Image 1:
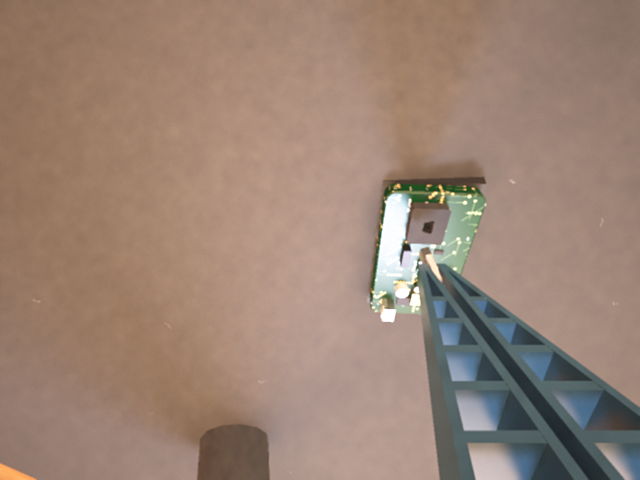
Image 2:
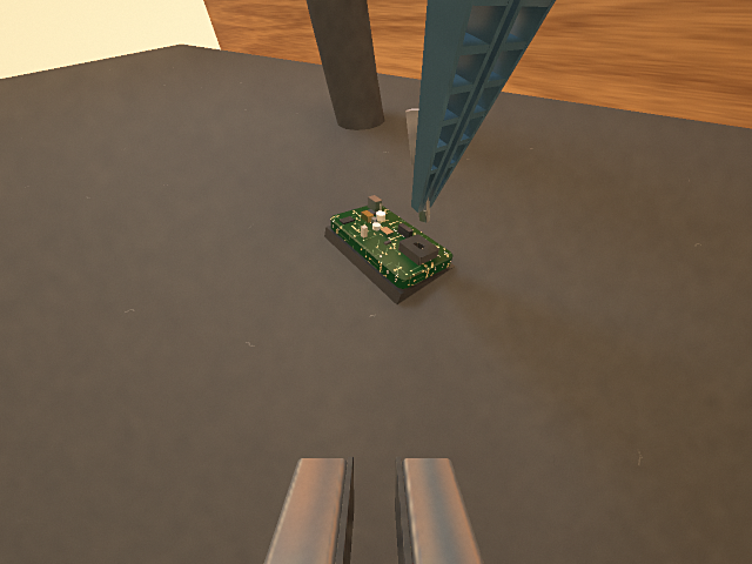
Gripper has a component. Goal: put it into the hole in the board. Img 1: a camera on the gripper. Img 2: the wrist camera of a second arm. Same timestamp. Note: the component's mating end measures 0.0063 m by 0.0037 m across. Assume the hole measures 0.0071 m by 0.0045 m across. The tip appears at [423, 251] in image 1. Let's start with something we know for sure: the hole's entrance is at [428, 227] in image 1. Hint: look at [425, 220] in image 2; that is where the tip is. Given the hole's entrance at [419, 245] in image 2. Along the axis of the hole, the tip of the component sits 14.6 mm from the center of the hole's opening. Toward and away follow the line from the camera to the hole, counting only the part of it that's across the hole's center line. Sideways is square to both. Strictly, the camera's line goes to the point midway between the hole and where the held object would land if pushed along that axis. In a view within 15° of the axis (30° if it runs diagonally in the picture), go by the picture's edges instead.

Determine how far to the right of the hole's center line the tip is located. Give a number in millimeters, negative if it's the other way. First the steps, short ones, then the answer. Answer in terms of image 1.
Tip at [423, 251], hole at [428, 227]
Gap along the axis ≈ 14.6 mm
Pushed straight in, it lands at [417, 232]
Its miss has a component of 11.6 px left
Scale that way ≈ 2.2 px/mm
Offset = 11.6 / 2.2 = 5.3 mm
Answer: -5.3

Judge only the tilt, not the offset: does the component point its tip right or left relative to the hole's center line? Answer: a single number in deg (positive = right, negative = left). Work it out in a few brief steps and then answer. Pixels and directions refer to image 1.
Tip at [423, 251]
10 mm back along its center line: [430, 269]
If it were straight, that would be at [427, 265]
The difference has a component of 1.4 px right
At about 2.48 px/mm, that's 1.4 / 2.48 = 0.6 mm
Its back end leans asin(0.6 / 10) = 3° that way, so its tip points left
Answer: -3

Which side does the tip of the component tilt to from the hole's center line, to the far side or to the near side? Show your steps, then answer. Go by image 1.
If it were straight, the component would be seen about 40° from end-on
It's seen about 55° from end-on
Its back end leans 55 - 40 = 15° to the far side, so its tip points to the near side
Answer: Near side
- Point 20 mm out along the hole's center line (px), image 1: [437, 253]
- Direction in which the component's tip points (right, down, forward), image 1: [-0.09, -0.75, 0.66]
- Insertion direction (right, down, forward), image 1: [0.07, -0.59, 0.81]
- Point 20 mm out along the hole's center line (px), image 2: [425, 217]
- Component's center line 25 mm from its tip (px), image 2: [421, 180]
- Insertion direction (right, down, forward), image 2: [-0.08, 0.74, 0.67]
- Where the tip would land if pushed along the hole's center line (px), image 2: [420, 240]

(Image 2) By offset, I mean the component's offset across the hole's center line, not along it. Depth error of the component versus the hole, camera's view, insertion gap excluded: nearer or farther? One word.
farther

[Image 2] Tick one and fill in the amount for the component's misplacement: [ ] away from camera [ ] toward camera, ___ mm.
Away from camera, 5.4 mm
